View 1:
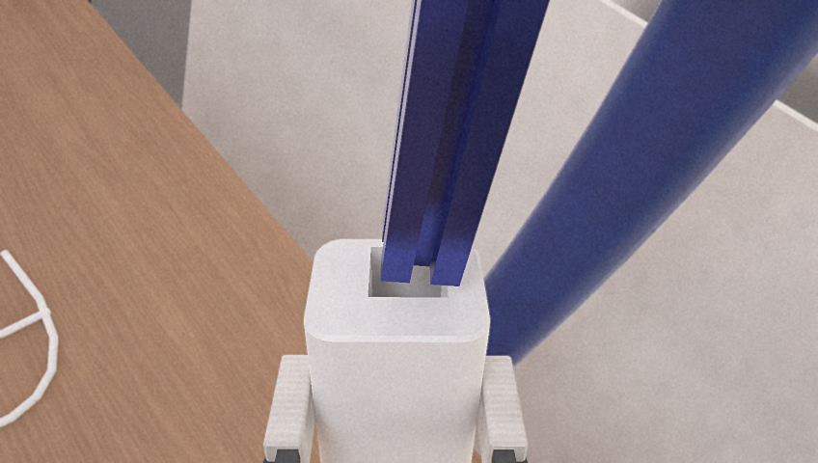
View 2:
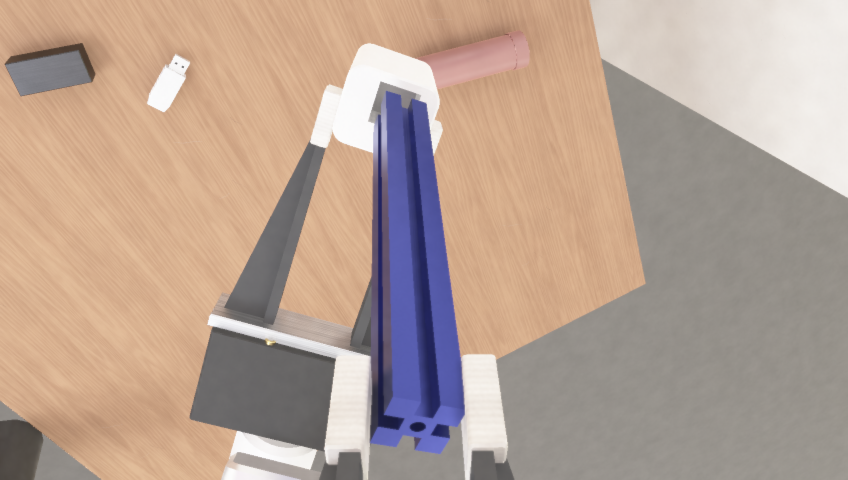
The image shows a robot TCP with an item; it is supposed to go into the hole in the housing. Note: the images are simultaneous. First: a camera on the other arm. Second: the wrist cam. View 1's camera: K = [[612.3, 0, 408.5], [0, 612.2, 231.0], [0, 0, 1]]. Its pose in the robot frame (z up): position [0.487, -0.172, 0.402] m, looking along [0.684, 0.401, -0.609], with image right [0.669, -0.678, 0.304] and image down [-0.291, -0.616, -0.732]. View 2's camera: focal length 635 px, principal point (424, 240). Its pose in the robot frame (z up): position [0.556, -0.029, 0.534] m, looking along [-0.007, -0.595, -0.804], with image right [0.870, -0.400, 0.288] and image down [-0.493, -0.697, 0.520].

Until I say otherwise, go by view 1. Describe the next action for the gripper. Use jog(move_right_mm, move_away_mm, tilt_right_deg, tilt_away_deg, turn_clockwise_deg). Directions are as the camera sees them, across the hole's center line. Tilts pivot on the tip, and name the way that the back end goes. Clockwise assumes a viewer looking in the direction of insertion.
jog(-2.2, 0.5, -6, 13, 0)

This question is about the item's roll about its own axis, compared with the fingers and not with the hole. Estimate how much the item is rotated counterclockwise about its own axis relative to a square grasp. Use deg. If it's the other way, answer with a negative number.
-19.3
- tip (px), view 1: (419, 252)
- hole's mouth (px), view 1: (407, 271)
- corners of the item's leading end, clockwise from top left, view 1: (382, 220), (455, 226), (459, 286), (380, 281)
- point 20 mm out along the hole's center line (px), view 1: (409, 187)
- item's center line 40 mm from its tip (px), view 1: (456, 83)
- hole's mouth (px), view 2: (394, 108)
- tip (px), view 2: (399, 115)
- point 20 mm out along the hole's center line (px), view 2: (393, 121)
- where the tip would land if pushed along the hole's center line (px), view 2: (399, 111)
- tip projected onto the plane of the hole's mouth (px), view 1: (418, 273)

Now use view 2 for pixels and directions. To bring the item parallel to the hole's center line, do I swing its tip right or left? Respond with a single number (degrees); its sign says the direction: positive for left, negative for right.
-1.3
